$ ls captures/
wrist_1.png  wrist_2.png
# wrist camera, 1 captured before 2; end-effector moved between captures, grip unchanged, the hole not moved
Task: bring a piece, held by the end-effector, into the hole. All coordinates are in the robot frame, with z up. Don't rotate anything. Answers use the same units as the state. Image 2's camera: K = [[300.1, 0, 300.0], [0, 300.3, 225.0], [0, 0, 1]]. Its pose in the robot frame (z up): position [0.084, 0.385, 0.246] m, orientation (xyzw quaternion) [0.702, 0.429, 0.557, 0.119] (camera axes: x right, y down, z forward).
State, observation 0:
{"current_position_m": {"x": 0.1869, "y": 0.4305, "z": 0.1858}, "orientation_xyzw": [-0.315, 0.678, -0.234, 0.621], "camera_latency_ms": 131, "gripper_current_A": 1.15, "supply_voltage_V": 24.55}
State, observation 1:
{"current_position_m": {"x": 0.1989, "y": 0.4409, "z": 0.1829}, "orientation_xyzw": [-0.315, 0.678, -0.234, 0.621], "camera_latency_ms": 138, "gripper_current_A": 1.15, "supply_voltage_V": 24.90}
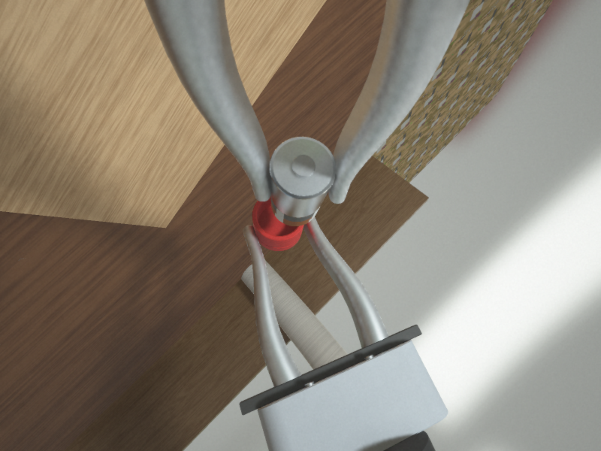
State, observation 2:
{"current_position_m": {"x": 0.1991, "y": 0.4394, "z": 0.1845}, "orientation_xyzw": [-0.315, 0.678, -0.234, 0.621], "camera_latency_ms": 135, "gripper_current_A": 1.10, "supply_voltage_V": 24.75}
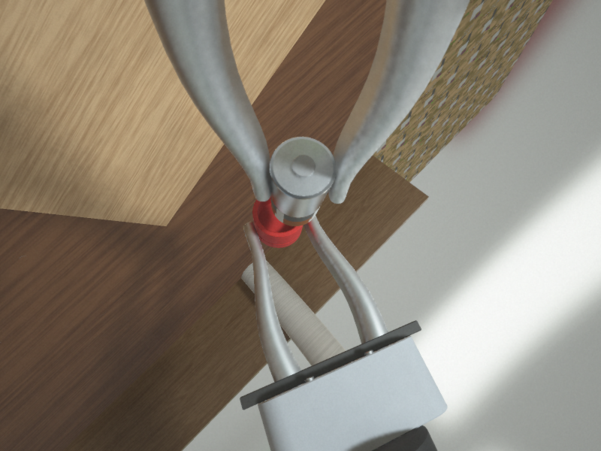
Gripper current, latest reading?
1.10 A

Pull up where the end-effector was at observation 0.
{"x": 0.1869, "y": 0.4305, "z": 0.1858}

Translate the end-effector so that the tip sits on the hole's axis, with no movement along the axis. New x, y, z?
{"x": 0.1978, "y": 0.4362, "z": 0.1761}
